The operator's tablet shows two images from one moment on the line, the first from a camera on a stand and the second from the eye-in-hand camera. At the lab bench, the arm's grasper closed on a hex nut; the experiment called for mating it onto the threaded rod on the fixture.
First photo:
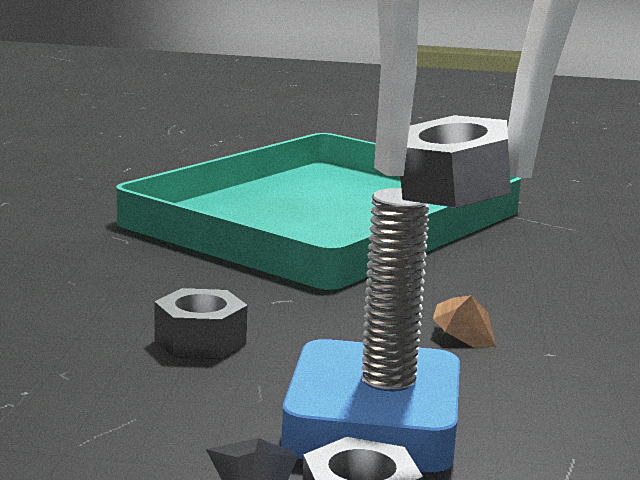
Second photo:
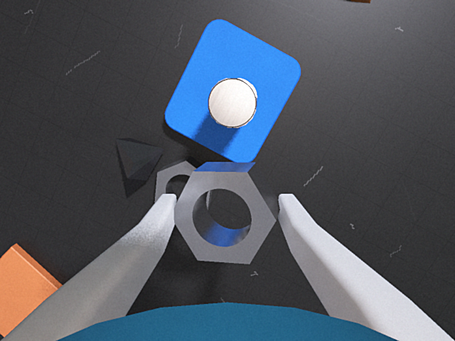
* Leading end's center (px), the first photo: (457, 186)
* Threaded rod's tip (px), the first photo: (400, 195)
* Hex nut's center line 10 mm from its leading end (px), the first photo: (454, 155)
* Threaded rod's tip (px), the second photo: (232, 103)
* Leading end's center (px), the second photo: (232, 203)
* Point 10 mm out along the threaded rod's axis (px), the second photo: (230, 104)
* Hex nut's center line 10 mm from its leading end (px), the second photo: (226, 211)
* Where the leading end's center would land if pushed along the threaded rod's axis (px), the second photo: (234, 193)
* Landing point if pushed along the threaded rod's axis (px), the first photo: (453, 228)
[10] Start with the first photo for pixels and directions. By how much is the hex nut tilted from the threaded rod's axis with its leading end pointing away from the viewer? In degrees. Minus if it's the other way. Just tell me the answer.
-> +4
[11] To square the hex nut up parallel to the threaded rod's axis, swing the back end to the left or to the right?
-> Right
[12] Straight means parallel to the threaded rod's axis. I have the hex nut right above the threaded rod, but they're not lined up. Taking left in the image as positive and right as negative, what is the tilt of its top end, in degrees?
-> 9°
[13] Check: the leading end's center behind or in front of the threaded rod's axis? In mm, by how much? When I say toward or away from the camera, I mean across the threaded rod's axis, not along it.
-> In front, 32 mm
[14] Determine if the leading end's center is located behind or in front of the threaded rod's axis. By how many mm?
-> In front, 32 mm
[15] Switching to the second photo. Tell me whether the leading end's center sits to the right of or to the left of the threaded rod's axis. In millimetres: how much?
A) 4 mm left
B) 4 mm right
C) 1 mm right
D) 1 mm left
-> C
